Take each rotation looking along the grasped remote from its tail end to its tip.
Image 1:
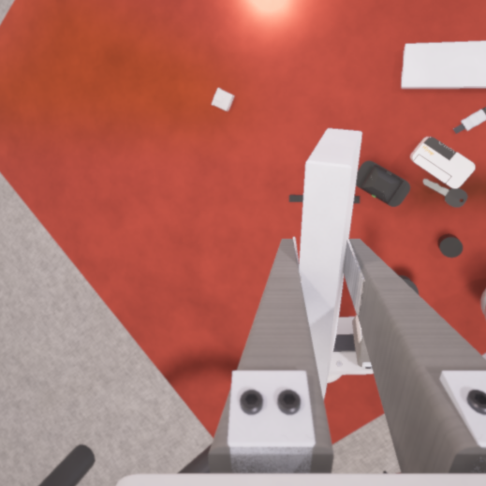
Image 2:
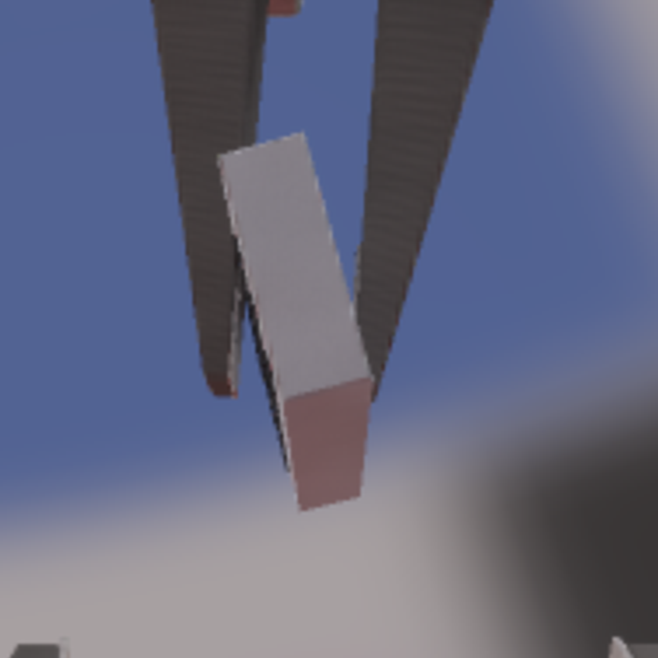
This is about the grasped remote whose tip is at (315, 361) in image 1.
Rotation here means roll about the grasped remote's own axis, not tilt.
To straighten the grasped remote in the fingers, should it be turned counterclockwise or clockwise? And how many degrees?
Counterclockwise, 18°

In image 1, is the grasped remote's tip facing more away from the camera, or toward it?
Away

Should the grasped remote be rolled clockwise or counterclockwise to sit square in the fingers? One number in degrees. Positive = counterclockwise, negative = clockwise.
+18
